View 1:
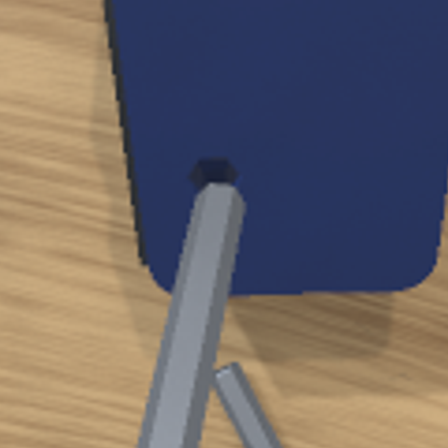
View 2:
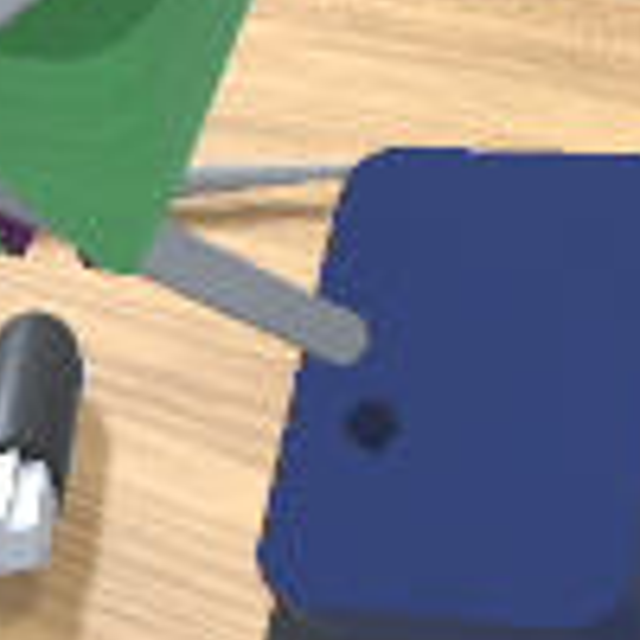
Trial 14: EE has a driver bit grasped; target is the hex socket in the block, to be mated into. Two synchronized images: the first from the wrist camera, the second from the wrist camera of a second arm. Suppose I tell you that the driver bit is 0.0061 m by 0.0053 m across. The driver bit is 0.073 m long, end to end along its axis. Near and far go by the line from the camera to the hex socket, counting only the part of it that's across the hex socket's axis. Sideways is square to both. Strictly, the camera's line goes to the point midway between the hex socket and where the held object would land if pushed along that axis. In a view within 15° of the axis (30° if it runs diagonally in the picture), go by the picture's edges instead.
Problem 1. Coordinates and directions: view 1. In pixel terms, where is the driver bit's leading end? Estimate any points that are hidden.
(221, 198)

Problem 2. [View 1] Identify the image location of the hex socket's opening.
(213, 178)

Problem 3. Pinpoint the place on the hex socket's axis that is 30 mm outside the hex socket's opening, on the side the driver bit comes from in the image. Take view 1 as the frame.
(218, 315)

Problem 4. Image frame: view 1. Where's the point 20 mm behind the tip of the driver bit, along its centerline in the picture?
(194, 321)

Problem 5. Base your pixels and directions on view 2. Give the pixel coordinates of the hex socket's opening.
(370, 426)

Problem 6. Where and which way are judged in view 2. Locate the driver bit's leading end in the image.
(347, 341)

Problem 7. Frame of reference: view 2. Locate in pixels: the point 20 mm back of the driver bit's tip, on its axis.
(245, 292)

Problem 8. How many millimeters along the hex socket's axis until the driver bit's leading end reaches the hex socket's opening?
13.0 mm

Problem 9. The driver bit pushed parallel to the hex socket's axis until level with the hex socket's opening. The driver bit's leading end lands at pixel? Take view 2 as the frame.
(385, 387)

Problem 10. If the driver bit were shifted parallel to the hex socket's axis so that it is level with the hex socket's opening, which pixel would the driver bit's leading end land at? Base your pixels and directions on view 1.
(218, 148)

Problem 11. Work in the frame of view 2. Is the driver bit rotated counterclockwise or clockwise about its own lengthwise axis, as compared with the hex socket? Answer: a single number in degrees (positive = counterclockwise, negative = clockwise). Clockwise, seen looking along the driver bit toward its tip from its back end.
-6.6

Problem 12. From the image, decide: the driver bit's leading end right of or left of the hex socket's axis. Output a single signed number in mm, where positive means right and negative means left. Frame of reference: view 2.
4.2

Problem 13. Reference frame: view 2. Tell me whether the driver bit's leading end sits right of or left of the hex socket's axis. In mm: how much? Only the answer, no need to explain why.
4.2 mm right

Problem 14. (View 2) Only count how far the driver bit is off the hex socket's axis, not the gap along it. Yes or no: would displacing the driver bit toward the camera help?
Yes

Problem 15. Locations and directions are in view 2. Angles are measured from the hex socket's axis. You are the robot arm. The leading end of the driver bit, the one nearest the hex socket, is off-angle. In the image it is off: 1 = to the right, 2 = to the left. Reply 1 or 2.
1

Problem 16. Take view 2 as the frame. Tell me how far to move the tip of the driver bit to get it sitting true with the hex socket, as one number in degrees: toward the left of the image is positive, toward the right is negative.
14.3°

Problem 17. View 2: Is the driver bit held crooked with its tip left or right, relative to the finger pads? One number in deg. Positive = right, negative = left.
7.8

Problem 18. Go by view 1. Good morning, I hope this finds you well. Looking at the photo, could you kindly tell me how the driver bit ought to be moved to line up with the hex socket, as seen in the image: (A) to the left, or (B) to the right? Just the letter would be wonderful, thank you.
A

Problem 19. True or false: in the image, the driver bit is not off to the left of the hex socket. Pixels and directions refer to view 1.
True

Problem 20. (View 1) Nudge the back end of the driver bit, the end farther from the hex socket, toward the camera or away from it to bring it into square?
Toward the camera

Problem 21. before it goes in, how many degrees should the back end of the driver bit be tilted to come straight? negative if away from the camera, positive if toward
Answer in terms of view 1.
+10.4°
